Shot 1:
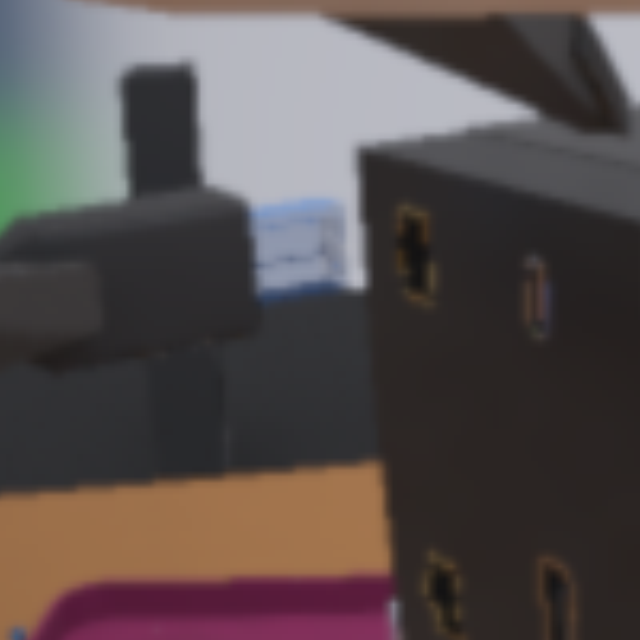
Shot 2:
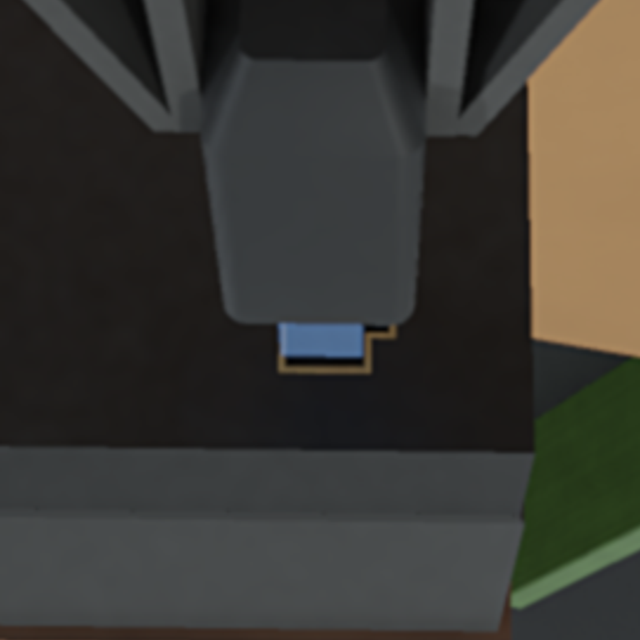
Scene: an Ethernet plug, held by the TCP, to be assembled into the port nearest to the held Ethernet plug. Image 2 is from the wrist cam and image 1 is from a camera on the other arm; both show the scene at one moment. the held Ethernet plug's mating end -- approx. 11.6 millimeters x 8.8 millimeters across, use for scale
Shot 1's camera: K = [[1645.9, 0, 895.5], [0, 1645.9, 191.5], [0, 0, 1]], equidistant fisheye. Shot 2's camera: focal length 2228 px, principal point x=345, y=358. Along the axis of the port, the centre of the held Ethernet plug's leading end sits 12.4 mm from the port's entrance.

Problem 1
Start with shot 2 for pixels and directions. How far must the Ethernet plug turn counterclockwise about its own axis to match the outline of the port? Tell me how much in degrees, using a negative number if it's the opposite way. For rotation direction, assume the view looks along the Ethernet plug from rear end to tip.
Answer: 0

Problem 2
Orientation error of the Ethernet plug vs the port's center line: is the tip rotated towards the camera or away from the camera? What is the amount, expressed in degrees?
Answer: 0 deg

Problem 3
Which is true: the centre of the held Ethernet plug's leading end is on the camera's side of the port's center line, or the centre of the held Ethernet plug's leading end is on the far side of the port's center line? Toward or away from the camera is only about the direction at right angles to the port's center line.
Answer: Camera's side

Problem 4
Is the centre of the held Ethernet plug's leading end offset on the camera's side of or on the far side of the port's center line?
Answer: Camera's side
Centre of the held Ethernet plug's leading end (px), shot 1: x=336, y=241
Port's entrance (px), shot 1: x=416, y=255
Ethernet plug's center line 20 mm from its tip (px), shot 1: x=204, y=264
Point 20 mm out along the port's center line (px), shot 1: x=290, y=278
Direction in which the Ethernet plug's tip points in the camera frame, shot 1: [0.71, -0.14, 0.69]
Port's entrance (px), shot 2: x=325, y=303
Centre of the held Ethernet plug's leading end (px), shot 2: x=323, y=291
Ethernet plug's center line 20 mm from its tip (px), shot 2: x=320, y=187
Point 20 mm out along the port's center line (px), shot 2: x=323, y=208
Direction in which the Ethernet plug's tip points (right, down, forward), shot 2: [0.00, 0.36, 0.93]
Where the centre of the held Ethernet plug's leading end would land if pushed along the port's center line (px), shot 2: x=325, y=346
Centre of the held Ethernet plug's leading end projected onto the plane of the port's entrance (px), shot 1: x=415, y=227

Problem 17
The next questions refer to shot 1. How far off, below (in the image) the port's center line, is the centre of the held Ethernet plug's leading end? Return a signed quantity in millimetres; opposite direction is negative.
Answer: -4

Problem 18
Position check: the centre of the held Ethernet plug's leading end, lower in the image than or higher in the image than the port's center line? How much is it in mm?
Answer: 4 mm higher
